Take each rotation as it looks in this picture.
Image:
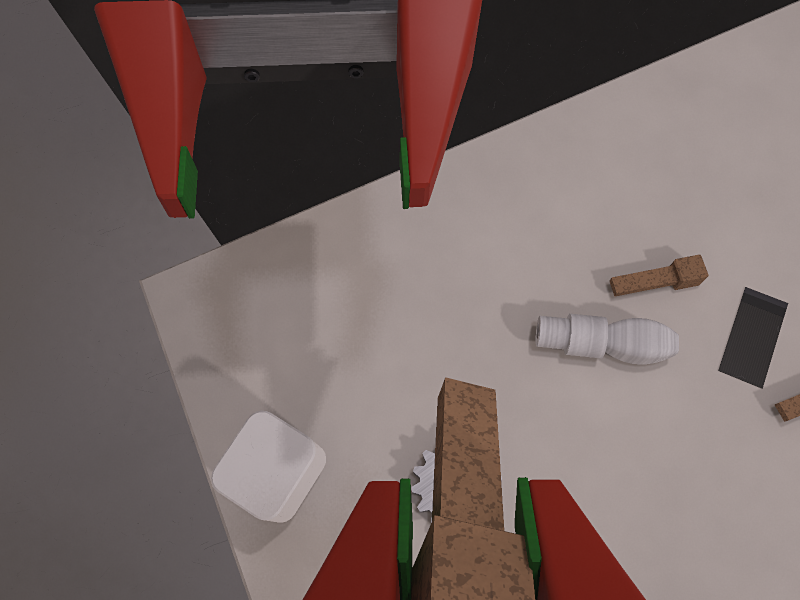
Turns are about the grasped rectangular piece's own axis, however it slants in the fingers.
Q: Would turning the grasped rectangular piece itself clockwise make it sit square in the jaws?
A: no
